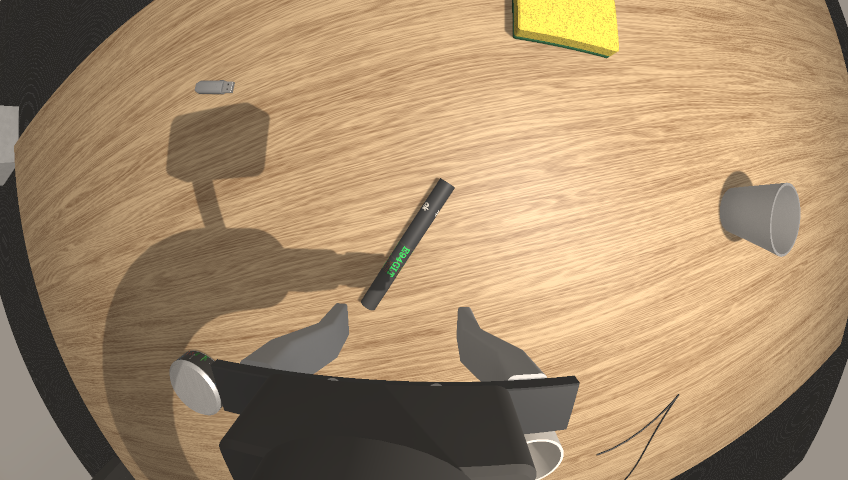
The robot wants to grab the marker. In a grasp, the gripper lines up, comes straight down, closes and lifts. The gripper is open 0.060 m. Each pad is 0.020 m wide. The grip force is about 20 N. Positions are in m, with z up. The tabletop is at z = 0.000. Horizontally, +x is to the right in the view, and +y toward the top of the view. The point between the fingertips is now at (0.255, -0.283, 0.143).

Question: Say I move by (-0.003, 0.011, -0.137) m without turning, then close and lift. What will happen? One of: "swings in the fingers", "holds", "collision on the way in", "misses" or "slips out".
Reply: holds

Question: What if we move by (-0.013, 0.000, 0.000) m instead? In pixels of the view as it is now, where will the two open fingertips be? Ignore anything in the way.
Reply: (325, 318) and (432, 323)
